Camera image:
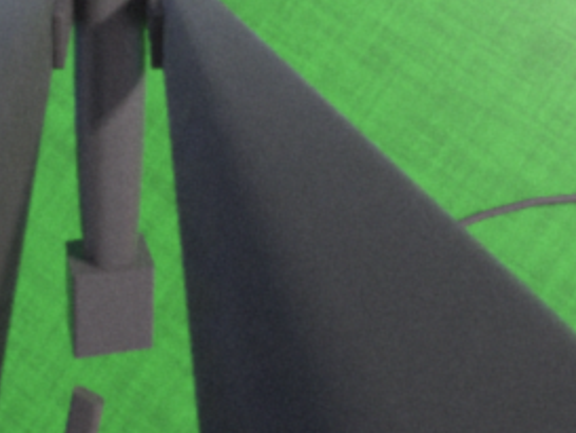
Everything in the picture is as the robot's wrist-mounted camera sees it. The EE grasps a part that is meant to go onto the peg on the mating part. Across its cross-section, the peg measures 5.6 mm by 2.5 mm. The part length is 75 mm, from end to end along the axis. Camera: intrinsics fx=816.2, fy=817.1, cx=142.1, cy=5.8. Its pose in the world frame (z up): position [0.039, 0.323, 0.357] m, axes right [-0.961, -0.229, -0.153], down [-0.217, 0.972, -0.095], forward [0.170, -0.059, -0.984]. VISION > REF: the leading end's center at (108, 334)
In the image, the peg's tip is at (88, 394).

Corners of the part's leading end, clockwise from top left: (65, 320), (141, 310), (154, 349), (73, 361)
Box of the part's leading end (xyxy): [65, 310, 154, 361]
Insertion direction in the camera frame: [-0.19, 0.97, 0.15]
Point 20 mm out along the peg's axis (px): (112, 275)
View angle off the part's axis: 50 degrees
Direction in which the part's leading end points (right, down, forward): [-0.02, 0.95, 0.31]

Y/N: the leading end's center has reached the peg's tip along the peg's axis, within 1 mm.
No
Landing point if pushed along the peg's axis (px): (98, 385)
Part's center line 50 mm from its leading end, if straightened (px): (172, 25)

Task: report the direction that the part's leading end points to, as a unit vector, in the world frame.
[-0.14, 0.91, -0.40]

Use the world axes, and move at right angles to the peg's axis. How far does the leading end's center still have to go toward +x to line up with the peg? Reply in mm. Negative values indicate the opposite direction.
0.8

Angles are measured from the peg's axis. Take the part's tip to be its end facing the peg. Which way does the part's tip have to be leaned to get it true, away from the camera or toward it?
Toward

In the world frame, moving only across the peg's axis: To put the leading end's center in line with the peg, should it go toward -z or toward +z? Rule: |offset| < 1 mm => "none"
+z

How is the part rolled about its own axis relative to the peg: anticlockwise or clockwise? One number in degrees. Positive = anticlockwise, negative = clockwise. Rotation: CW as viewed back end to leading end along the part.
42

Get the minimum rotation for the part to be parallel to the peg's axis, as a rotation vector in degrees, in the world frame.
[11, -2, -8]

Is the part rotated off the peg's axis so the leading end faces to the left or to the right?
Right

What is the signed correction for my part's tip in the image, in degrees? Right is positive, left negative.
-9°

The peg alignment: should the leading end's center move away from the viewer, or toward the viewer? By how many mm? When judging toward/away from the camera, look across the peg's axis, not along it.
Toward, 2.7 mm

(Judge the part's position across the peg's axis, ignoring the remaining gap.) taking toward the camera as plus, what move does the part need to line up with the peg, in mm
+2.7 mm

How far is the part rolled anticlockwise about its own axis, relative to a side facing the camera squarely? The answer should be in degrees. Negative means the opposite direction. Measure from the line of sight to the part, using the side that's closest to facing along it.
10
